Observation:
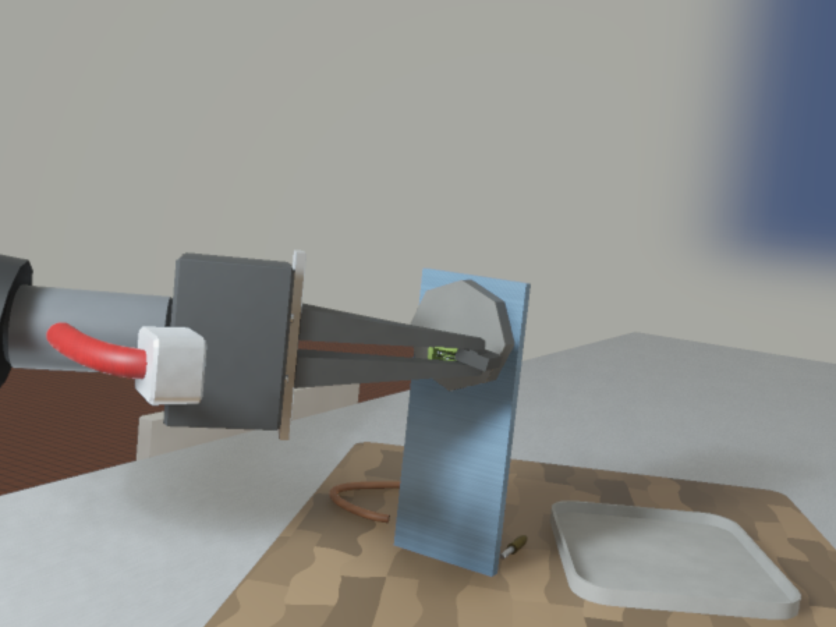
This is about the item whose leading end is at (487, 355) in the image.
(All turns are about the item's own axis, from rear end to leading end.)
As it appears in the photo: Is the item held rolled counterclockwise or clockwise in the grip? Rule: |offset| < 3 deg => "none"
clockwise
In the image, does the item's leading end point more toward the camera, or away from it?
away
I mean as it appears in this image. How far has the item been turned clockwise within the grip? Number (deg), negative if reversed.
10
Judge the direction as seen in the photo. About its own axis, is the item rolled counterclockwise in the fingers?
no
